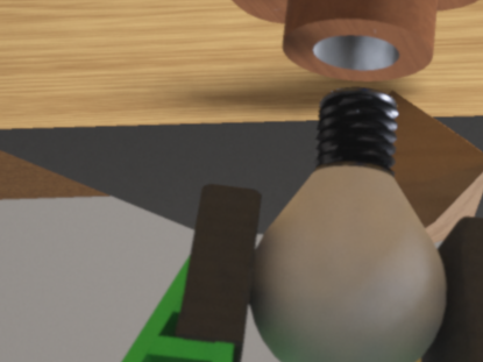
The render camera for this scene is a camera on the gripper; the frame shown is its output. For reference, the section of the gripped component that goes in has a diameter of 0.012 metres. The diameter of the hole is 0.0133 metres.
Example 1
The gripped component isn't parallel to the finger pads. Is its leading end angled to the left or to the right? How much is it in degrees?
1° left
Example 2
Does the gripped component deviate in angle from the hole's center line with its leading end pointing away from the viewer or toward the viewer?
Away
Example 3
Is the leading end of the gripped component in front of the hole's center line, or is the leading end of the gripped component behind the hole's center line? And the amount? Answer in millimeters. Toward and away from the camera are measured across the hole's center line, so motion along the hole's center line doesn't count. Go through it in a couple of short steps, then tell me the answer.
Leading end at [358, 103], hole at [356, 53]
Gap along the axis ≈ 8.8 mm
Pushed straight in, it lands at [363, 47]
Its miss has a component of 6.8 px toward the viewer
Scale that way ≈ 2.67 px/mm
Offset = 6.8 / 2.67 = 2.5 mm
So: 2.5 mm in front
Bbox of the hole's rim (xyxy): [313, 35, 399, 70]
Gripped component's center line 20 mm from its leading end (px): [349, 233]
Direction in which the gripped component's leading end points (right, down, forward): [0.10, -0.96, 0.26]
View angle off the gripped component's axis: 65°
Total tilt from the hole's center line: 6°
